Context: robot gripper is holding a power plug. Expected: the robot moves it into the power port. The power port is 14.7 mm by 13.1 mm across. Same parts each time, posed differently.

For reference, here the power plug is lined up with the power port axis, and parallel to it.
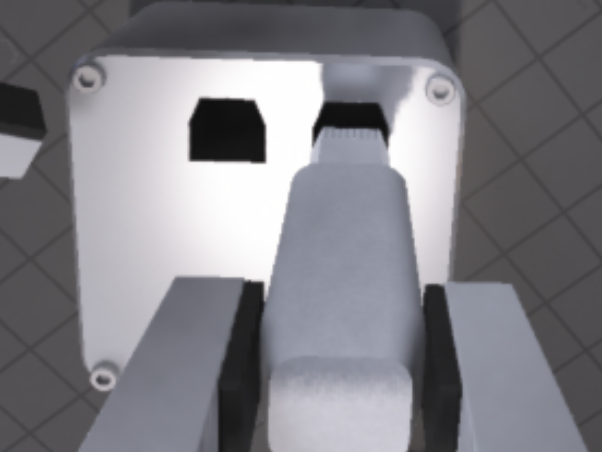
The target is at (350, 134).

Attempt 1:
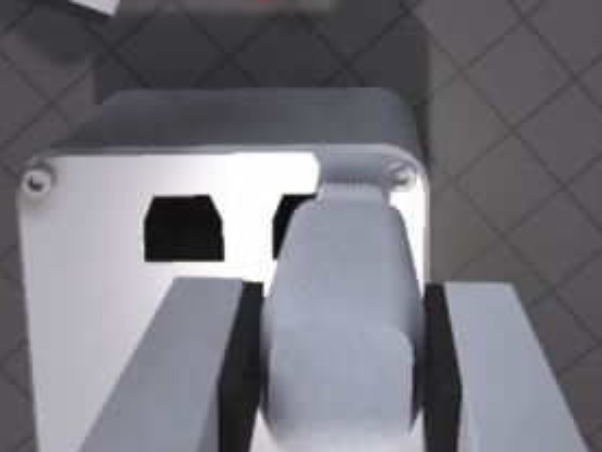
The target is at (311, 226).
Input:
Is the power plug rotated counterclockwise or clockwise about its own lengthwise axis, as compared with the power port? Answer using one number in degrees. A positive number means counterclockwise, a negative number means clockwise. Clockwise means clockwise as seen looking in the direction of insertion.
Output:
-3
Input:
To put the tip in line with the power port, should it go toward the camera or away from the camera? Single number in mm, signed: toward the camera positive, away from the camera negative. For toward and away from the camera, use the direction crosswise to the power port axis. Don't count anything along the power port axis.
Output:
-4.5
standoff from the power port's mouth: 4.8 mm

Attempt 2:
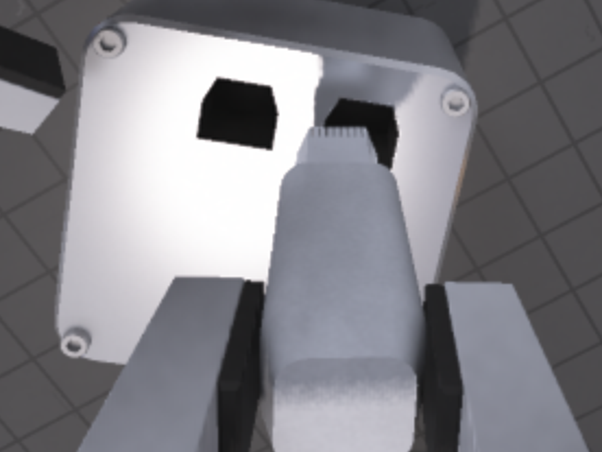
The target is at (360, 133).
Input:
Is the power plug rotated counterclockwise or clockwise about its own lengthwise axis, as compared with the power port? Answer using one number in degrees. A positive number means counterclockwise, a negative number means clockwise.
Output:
9
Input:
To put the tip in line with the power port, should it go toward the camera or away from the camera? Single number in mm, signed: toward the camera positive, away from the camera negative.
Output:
-0.5
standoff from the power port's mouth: 12.1 mm

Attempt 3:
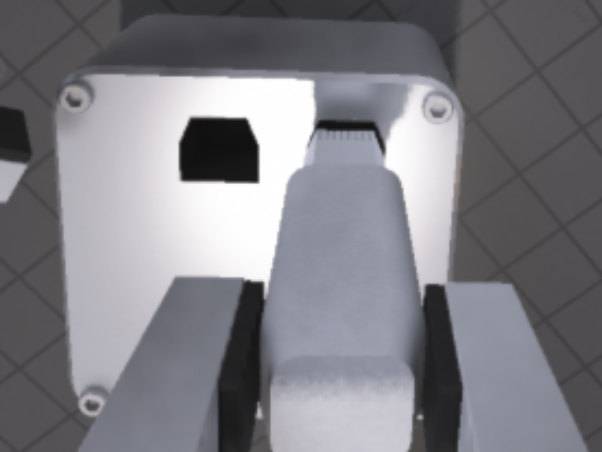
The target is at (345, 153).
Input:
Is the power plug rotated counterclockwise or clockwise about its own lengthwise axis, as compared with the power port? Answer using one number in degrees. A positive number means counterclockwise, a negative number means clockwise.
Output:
0
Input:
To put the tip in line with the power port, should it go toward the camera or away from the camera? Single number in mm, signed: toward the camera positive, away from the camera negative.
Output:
-1.7
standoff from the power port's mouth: 7.4 mm

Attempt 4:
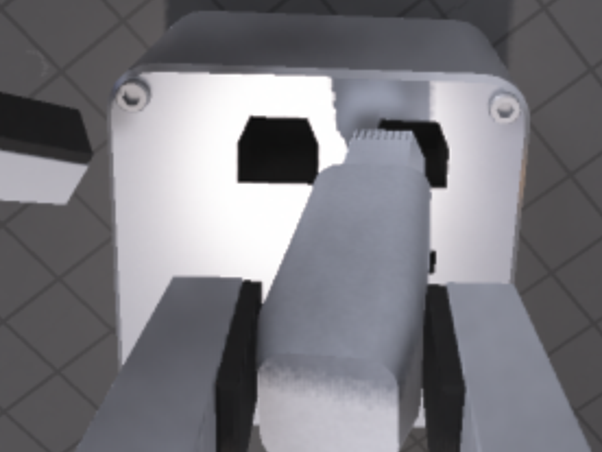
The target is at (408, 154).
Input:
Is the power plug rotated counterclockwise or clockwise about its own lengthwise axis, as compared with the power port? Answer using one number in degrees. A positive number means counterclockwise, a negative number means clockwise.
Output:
3
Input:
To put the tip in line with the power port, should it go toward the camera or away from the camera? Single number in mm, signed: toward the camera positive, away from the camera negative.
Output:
-0.8
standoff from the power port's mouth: 3.7 mm

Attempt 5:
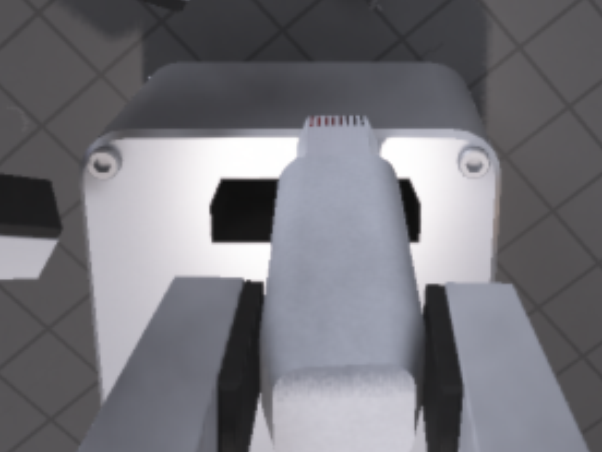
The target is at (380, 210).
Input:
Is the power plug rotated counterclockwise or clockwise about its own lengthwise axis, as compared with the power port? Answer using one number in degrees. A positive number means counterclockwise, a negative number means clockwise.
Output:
0
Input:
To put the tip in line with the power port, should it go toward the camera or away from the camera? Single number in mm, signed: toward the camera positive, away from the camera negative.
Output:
-13.2
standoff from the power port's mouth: 1.8 mm

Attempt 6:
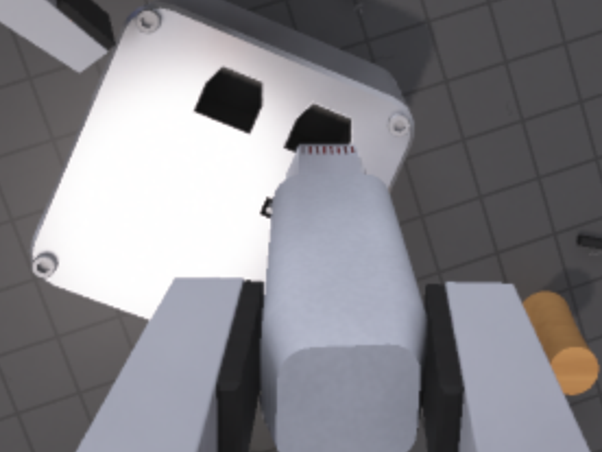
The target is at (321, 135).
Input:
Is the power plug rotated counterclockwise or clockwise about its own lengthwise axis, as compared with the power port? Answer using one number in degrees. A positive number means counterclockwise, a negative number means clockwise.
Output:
22
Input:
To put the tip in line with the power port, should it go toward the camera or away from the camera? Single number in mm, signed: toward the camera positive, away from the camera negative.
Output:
-6.7
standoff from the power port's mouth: 47.8 mm

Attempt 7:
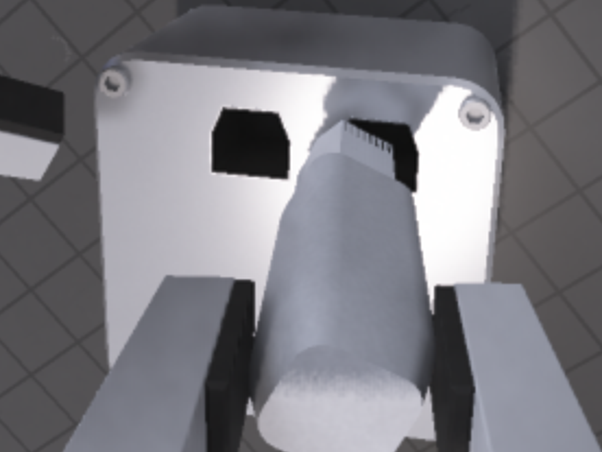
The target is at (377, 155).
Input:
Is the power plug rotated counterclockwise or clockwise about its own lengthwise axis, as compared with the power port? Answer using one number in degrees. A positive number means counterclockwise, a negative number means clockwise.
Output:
-27
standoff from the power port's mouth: 2.8 mm
